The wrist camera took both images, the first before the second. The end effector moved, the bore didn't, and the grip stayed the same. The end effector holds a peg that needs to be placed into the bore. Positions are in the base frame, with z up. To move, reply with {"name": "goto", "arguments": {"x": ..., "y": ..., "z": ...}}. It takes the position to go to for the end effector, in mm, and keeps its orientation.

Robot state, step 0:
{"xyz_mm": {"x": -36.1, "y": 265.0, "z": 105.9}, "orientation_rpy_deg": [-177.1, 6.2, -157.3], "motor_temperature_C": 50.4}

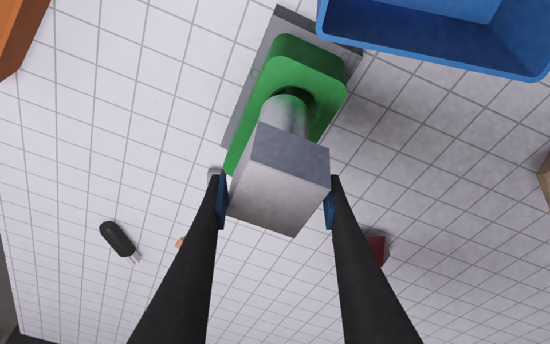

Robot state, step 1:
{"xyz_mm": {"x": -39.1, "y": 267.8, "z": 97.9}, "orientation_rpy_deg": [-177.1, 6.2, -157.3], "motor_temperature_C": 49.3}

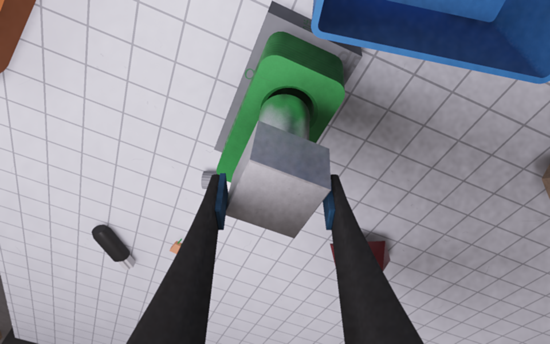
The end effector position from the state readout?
{"x": -39.1, "y": 267.8, "z": 97.9}
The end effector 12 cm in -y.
{"name": "goto", "arguments": {"x": -39.1, "y": 147.8, "z": 97.9}}
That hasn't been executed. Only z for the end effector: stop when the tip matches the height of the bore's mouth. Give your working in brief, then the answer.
Now at {"x": -39.1, "y": 267.8, "z": 97.9}
Move by {"x": 0.0, "y": 0.0, "z": -2.3}
x: -39.1 + 0.0 = -39.1
y: 267.8 + 0.0 = 267.8
z: 97.9 - 2.3 = 95.6
Answer: {"name": "goto", "arguments": {"x": -39.1, "y": 267.8, "z": 95.6}}
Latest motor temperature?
49.3 C
